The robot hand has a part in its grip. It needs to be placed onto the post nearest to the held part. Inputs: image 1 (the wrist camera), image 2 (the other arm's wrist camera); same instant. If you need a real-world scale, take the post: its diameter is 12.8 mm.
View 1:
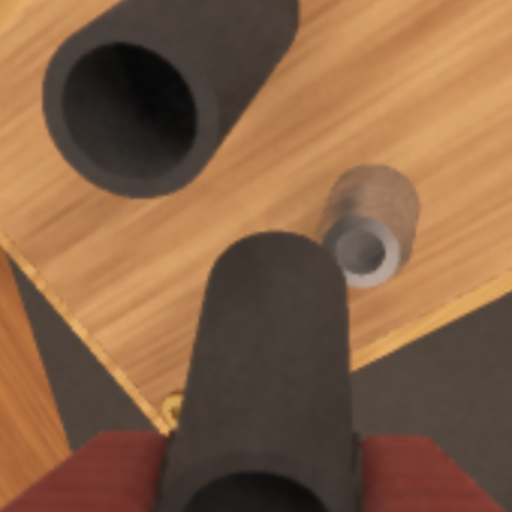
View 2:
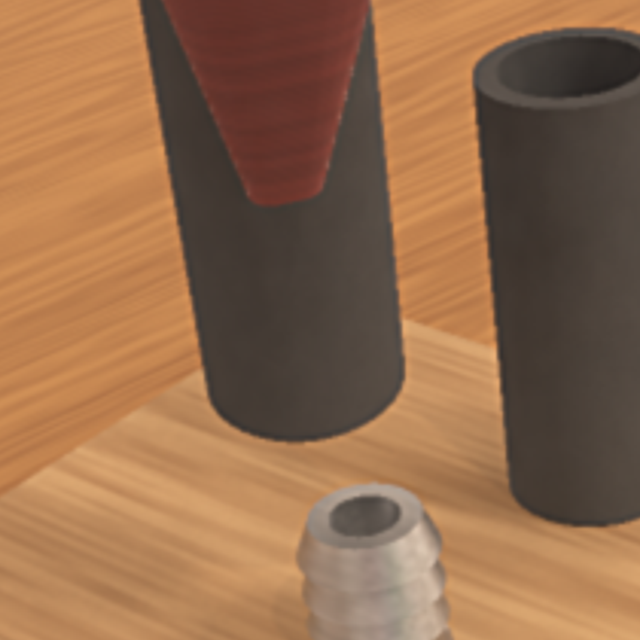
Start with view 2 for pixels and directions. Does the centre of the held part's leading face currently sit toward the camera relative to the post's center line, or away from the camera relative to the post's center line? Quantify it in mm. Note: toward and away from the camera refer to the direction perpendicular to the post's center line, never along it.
8 mm away
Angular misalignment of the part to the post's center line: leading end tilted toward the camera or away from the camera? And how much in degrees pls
9° away
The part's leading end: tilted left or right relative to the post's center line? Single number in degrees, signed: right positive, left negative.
-1
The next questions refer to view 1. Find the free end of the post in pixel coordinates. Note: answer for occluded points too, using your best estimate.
[360, 252]
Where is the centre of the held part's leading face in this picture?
[277, 294]
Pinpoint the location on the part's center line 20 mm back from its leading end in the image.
[269, 386]
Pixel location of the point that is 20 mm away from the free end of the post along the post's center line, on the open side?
[336, 330]
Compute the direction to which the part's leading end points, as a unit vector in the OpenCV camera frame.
[0.02, -0.51, 0.86]
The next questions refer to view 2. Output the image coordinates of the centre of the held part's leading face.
[306, 379]
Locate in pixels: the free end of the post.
[364, 515]
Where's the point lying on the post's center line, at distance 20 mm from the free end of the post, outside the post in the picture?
[336, 309]
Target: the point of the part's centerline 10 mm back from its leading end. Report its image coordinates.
[293, 285]
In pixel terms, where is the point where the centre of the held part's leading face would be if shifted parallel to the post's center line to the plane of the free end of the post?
[319, 468]
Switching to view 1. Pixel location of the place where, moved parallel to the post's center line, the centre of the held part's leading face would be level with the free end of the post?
[291, 261]
